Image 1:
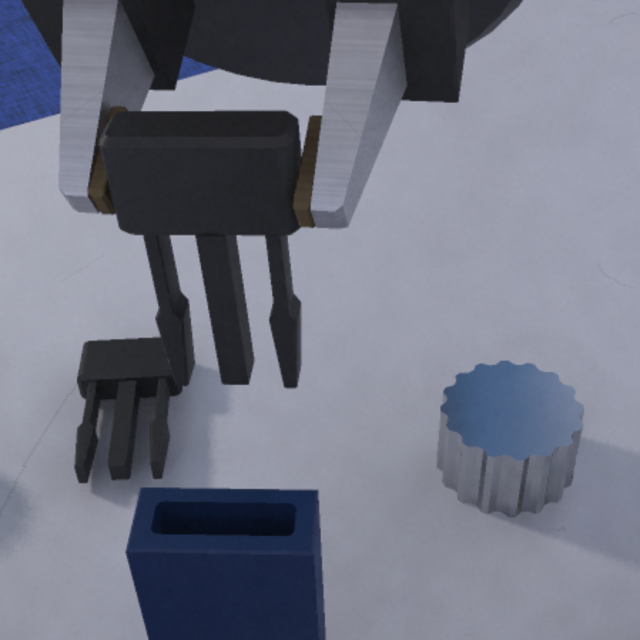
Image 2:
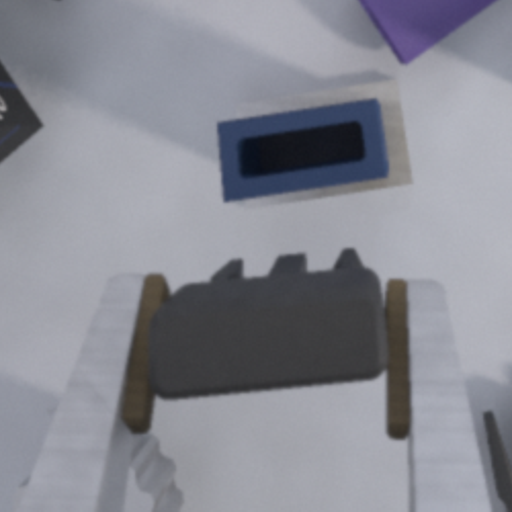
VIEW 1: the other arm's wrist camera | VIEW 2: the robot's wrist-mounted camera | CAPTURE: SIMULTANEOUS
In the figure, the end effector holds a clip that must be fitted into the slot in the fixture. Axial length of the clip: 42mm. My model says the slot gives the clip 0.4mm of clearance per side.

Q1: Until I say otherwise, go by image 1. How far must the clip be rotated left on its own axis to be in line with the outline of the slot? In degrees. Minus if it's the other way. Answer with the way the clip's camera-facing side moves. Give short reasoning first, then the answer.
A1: Across its tip, its midline runs from [178, 373] to [299, 375]
Matched to the slot, that would run from [178, 375] to [299, 373]
So it's rolled about 3° left
Answer: -3
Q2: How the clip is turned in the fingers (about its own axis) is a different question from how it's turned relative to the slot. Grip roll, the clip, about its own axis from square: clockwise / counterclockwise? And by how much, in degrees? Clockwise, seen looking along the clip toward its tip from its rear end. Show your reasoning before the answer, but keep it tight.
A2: Across its tip, its midline runs from [178, 373] to [299, 375]
Square in the fingers, that would run from [180, 369] to [298, 380]
So it's rolled about 6° counterclockwise
Answer: Counterclockwise, 6°
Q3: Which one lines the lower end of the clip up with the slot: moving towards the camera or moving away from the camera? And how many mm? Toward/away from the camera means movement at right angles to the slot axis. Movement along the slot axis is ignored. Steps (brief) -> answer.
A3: Tip at [238, 374], slot at [224, 518]
Gap along the axis ≈ 14.4 mm
Pushed straight in, it lands at [246, 439]
Its miss has a component of 74.6 px away from the camera
Scale that way ≈ 4.68 px/mm
Offset = 74.6 / 4.68 = 15.9 mm
Answer: Towards, 15.9 mm
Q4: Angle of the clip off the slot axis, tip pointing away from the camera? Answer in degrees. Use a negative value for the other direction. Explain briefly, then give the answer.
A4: Tip at [238, 374]
30 mm back along its center line: [211, 207]
If it were straight, that would be at [219, 208]
The difference has a component of 2.6 px away from the camera
At about 4.14 px/mm, that's 2.6 / 4.14 = 0.6 mm
Its rear end leans asin(0.6 / 30) = 1° that way, so its tip points towards the camera
Answer: -1
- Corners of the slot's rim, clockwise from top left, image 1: [156, 501], [296, 503], [293, 536], [149, 533]
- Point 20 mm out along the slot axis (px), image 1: [210, 425]
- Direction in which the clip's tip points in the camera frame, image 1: [0.05, 0.73, 0.68]
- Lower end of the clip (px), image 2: [293, 274]
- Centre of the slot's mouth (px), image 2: [300, 149]
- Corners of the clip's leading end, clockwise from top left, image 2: [229, 259], [355, 247], [358, 290], [230, 302]
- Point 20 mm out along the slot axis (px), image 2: [288, 153]
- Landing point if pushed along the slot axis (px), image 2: [302, 260]
